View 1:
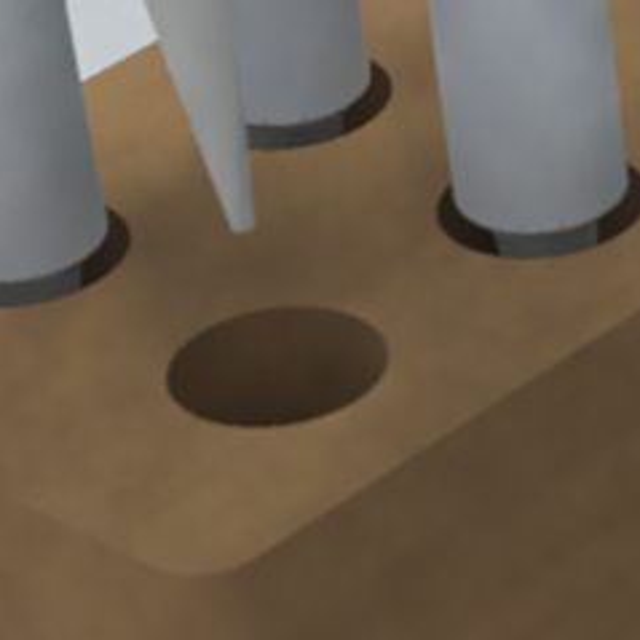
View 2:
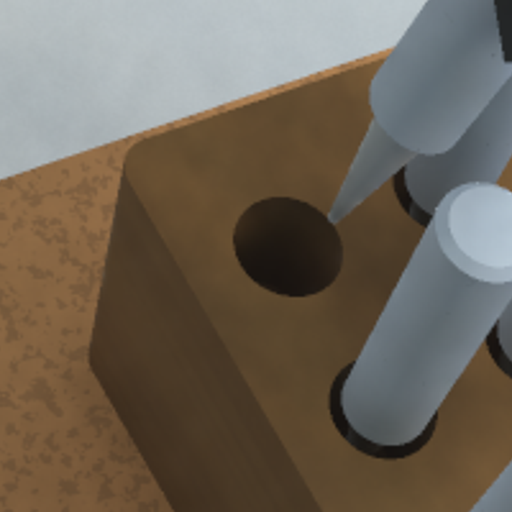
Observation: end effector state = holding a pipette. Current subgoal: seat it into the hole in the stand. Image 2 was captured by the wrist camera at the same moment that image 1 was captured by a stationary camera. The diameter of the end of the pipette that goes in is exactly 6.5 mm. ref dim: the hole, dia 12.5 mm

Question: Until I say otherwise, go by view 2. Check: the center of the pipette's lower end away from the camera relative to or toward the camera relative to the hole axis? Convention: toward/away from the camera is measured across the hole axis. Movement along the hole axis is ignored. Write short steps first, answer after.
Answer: View 2: tip at (333, 218), hole at (288, 246)
View 1: tip at (243, 227), hole at (277, 366)
Let g be the gap along the axis, d the offset away from view 2's camera, and s the offset to the right in view 2
s ≈ 3.3 mm
In view 2 it looks 4.7 mm out along the axis: 0.52 g + 0.85 d - 0.01 s = 4.7
In view 1 it looks 7.9 mm out along the axis: 0.85 g + 0.1 d + 0.52 s = 7.9
Solving: g = 7.1 mm, d = 1.2 mm
=> away
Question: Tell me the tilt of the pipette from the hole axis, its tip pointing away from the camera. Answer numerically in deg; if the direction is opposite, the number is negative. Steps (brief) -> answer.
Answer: Tip at (333, 218)
30 mm back along its center line: (456, 56)
If it were straight, that would be at (402, 53)
The difference has a component of 25.1 px away from the camera
At about 8.67 px/mm, that's 25.1 / 8.67 = 2.9 mm
Its back end leans asin(2.9 / 30) = 6° that way, so its tip points toward the camera
=> -6
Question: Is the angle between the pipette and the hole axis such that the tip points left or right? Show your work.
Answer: Tip at (333, 218)
30 mm back along its center line: (456, 56)
If it were straight, that would be at (402, 53)
The difference has a component of 50.8 px right
At about 10.88 px/mm, that's 50.8 / 10.88 = 4.7 mm
Its back end leans asin(4.7 / 30) = 9° that way, so its tip points left
=> left
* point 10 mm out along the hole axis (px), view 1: (252, 212)
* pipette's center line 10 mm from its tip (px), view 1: (203, 58)
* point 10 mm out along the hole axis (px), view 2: (306, 200)
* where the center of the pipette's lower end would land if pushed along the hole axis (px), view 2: (319, 250)
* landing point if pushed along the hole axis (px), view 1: (261, 335)
